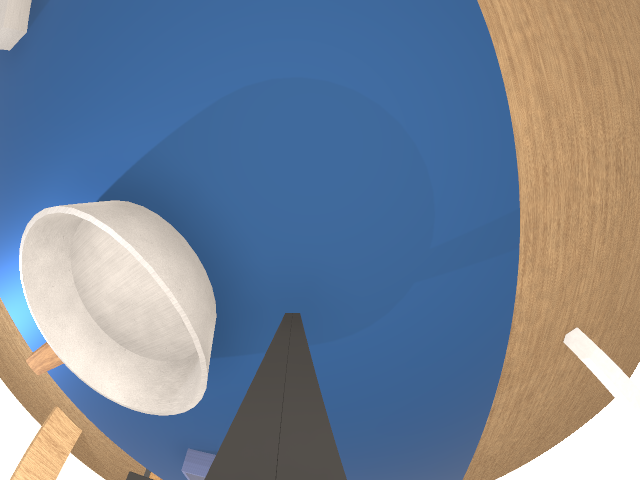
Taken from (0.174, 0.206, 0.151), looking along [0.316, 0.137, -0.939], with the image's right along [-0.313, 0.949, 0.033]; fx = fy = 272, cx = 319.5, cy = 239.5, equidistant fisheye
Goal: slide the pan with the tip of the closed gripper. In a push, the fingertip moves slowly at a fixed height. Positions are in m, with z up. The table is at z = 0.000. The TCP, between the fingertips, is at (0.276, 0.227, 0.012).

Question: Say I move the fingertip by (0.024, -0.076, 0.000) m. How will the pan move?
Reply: It slides along with almost no turn.

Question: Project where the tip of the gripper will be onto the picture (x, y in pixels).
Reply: (177, 312)
